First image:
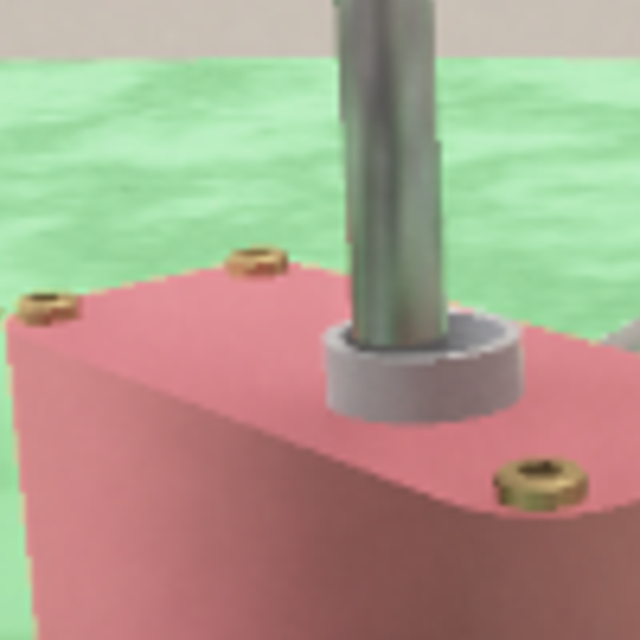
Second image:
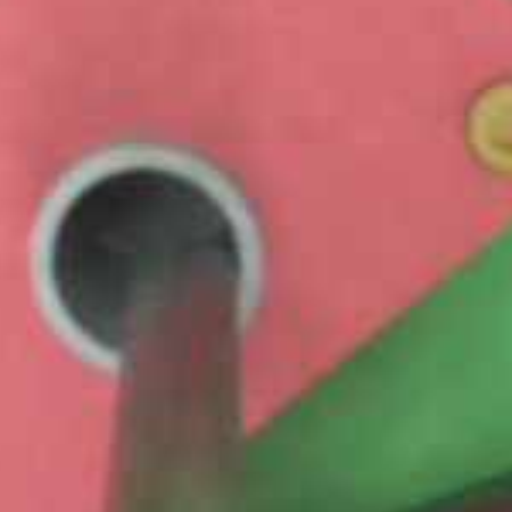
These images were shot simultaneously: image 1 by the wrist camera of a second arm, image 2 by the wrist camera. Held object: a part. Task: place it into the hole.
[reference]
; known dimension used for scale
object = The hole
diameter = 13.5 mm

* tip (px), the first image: (399, 332)
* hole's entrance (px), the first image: (422, 333)
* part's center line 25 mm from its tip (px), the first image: (384, 22)
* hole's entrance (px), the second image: (146, 264)
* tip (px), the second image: (183, 291)
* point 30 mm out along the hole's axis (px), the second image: (135, 377)
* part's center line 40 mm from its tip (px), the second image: (175, 455)
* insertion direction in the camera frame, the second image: [-0.06, -0.45, 0.89]
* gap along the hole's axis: 1 mm
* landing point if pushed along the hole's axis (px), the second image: (183, 288)
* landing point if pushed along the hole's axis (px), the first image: (400, 342)

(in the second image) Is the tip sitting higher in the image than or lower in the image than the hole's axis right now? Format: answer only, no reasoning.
lower

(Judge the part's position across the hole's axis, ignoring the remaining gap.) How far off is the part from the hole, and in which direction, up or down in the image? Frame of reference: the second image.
2 mm down

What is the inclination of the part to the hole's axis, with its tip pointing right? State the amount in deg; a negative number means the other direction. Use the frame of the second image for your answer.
0.0

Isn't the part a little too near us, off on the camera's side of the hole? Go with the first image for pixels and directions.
Yes

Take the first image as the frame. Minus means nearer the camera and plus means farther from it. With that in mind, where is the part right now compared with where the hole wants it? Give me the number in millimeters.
-3 mm

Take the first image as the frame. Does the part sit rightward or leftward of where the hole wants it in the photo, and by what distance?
Leftward, 2 mm
